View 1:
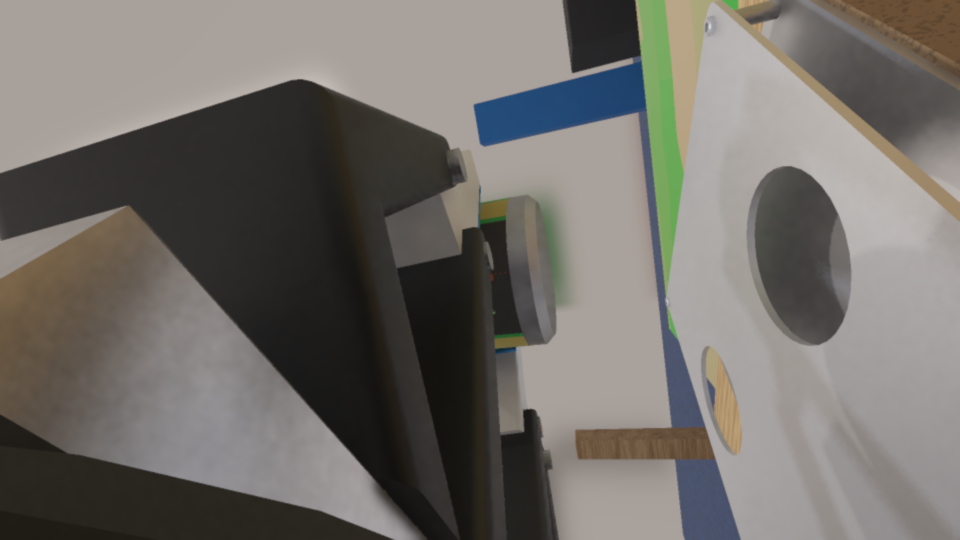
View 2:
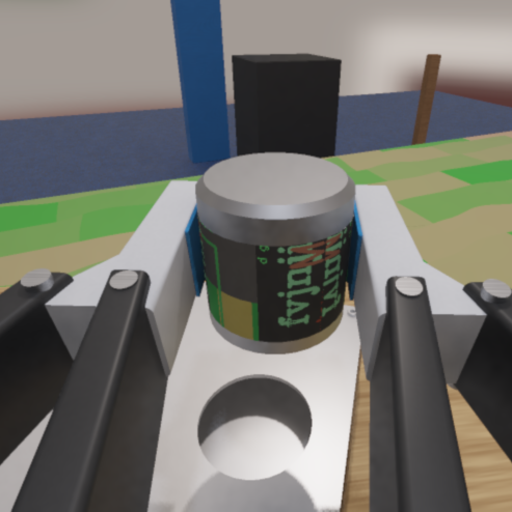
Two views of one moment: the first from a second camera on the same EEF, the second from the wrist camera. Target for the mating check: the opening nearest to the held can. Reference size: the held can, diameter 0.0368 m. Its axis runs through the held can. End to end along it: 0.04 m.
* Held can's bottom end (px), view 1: [546, 267]
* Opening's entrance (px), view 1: [787, 256]
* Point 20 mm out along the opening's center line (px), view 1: [690, 267]
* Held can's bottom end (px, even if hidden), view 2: [276, 309]
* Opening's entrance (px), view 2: [255, 420]
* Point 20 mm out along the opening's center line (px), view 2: [253, 381]
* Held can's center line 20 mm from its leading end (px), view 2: [276, 249]
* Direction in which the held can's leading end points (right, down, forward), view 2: [-0.02, 0.87, 0.49]
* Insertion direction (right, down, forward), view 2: [-0.02, 0.87, 0.49]
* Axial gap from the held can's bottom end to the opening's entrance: 54 mm
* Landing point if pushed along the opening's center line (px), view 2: [277, 428]
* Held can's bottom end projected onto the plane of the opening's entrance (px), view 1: [802, 233]

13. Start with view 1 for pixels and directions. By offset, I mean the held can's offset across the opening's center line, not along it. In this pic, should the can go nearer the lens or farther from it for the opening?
Farther

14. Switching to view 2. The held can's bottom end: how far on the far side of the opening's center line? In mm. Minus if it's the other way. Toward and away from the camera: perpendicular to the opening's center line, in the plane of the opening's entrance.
-4

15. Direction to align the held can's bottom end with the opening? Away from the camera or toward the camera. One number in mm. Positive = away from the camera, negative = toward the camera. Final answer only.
4
